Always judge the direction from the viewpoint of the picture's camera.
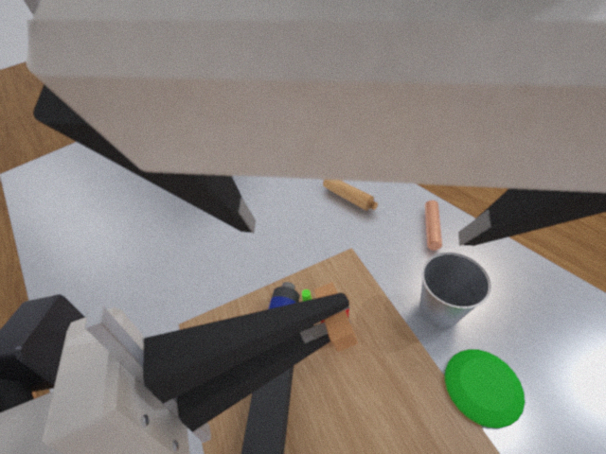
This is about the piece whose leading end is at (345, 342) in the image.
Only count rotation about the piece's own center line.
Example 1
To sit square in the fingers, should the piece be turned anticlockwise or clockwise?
Clockwise
